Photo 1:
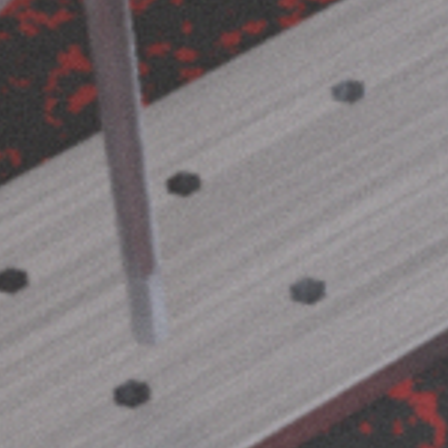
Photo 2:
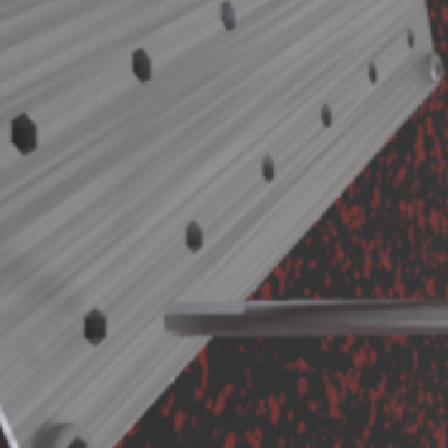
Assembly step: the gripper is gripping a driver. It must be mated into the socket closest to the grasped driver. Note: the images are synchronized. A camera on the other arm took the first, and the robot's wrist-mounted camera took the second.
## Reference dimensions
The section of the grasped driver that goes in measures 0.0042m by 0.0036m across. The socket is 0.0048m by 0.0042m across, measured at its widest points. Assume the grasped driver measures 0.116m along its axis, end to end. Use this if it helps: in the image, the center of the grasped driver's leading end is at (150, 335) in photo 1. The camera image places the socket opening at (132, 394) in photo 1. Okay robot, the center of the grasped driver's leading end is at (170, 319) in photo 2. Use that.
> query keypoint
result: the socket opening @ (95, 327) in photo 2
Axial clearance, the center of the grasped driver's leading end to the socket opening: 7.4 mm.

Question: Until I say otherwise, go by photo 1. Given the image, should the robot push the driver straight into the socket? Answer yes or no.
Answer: No. Roll the driver 12 degrees clockwise, as seen from its tail end. Shift the driver 2.9 mm to the left and 0.8 mm toward the viewer. Then guide it straight in.
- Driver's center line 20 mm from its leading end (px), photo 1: (130, 186)
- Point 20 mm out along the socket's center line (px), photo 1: (110, 252)
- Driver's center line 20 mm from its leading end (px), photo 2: (333, 318)
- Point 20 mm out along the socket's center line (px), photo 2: (260, 324)
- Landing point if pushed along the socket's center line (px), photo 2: (110, 320)
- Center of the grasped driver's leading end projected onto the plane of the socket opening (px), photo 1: (157, 385)
